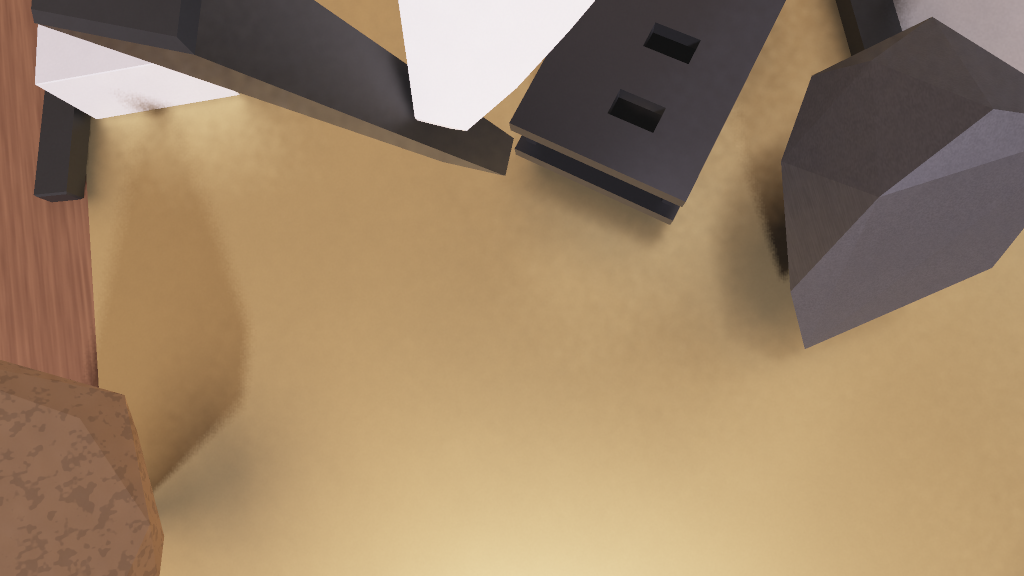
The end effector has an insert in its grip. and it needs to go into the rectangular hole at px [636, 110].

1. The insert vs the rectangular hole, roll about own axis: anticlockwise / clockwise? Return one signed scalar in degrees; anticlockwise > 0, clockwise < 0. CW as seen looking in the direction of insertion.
+12
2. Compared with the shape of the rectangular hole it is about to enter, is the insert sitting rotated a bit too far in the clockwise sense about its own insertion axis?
No
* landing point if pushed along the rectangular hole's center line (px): (505, 225)
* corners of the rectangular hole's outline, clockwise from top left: (620, 88), (666, 107), (653, 132), (607, 113)
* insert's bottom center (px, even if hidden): (478, 150)
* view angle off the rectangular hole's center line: 29 deg
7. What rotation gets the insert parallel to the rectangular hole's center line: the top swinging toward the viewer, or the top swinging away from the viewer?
away
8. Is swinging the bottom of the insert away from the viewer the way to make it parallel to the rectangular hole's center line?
no
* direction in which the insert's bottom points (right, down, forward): [0.25, -0.10, 0.96]
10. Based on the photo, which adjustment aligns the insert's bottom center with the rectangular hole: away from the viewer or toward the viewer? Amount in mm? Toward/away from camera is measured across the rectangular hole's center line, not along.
away, 30.7 mm
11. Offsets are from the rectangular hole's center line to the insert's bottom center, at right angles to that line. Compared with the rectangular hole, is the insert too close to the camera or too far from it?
Too close
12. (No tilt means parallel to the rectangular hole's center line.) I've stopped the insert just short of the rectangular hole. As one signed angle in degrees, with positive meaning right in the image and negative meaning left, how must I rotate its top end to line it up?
8°
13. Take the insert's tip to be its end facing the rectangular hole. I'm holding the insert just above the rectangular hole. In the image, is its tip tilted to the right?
Yes
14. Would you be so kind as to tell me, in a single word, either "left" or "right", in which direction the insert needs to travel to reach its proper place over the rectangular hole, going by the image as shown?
right
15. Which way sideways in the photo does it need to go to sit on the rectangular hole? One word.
right
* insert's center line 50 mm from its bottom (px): (280, 56)
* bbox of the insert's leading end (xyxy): [448, 130, 510, 172]
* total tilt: 18 deg
